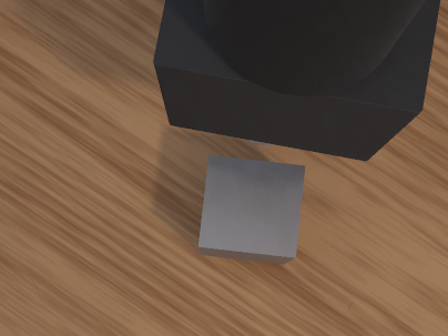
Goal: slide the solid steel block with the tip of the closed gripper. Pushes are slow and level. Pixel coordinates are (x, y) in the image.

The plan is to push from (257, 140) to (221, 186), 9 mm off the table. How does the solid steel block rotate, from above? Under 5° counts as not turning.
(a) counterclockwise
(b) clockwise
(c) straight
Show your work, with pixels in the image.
In the image, it goes mostly down.
The center of mass is at (249, 213). Projected to the push's height, it's at (247, 217).
The push's line passes left of the center of mass.
Pushing down, left of the center of mass, turns it counterclockwise.
Answer: a
